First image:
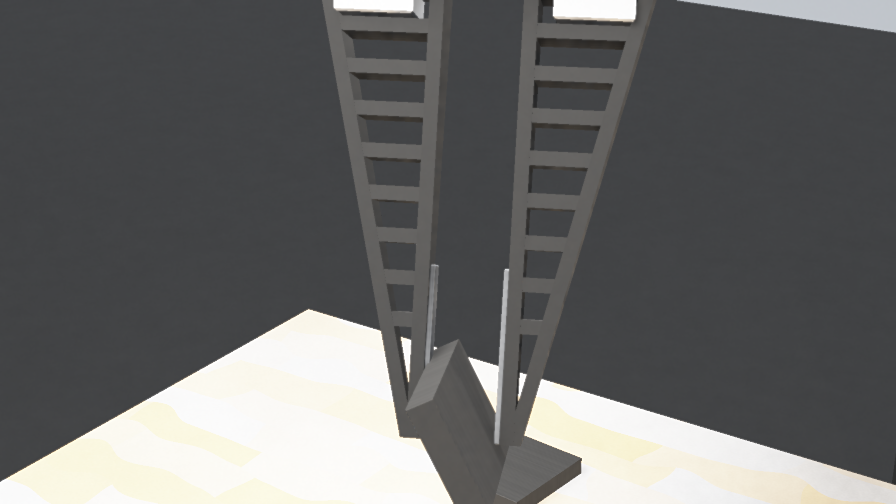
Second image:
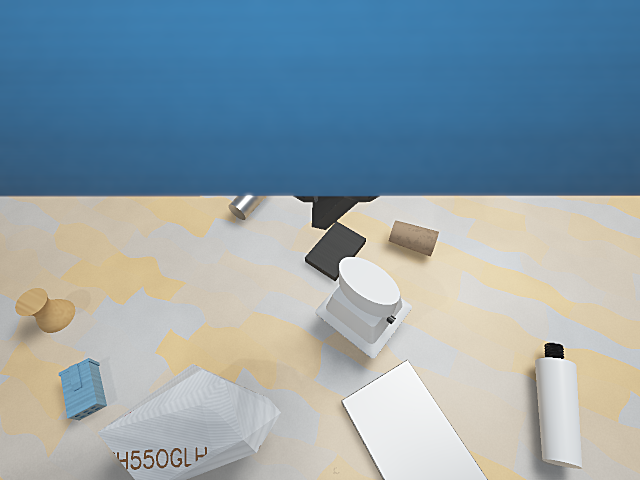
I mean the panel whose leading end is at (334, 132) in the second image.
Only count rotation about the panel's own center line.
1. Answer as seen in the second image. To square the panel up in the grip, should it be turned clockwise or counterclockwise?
counterclockwise

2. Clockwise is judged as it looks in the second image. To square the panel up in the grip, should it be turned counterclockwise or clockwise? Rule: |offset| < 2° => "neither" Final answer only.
counterclockwise

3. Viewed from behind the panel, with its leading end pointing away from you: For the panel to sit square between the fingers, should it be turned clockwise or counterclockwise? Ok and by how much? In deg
counterclockwise, 27.6°
